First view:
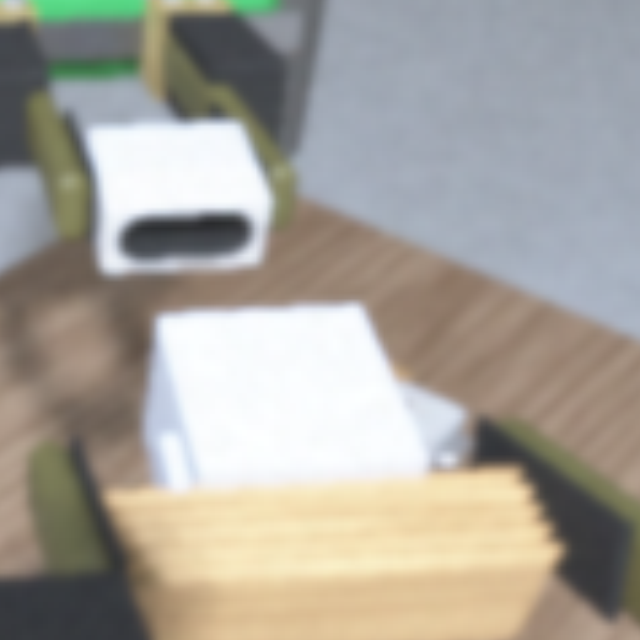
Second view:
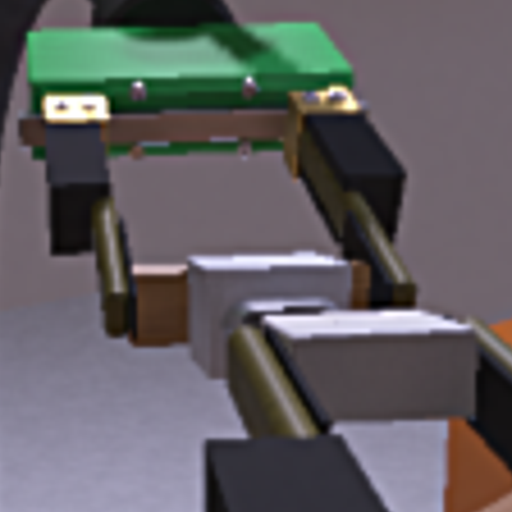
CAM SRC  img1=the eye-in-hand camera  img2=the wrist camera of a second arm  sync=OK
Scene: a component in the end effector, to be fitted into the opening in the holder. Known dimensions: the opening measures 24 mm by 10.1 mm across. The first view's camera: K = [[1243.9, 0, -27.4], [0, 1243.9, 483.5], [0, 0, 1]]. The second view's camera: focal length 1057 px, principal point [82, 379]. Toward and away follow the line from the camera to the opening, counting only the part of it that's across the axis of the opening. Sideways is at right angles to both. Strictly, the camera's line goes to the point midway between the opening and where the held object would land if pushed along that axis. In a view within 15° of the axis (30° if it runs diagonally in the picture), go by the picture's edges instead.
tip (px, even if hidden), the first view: [234, 334]
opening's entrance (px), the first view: [185, 236]
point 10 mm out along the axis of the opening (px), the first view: [197, 273]
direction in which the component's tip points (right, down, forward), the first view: [-0.07, -0.73, 0.68]
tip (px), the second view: [290, 327]
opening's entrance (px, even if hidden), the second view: [340, 352]
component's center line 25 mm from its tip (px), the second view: [263, 313]
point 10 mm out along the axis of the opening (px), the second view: [324, 344]
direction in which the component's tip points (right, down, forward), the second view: [0.04, 0.18, -0.98]
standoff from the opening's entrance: 26.9 mm
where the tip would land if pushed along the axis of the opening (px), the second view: [327, 348]
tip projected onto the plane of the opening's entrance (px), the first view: [199, 231]
